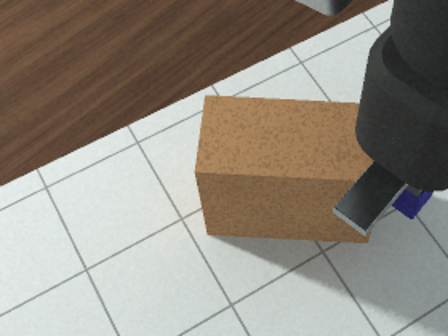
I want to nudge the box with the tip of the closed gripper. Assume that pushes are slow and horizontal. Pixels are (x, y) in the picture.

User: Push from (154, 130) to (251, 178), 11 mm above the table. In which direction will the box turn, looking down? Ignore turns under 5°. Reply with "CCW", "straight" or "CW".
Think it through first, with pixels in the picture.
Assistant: In the picture, it goes mostly right.
The center of mass is at (290, 173). Projected to the push's height, it's at (289, 195).
The push's line passes through the center of mass.
Pushing right, through the center of mass, slides it with almost no turn.
Answer: straight
